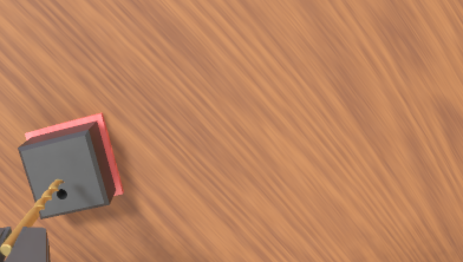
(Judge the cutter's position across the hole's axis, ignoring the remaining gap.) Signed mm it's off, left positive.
-1.9 mm
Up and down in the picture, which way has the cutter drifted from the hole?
Up
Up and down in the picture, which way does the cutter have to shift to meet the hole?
Down
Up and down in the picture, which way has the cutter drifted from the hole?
Up
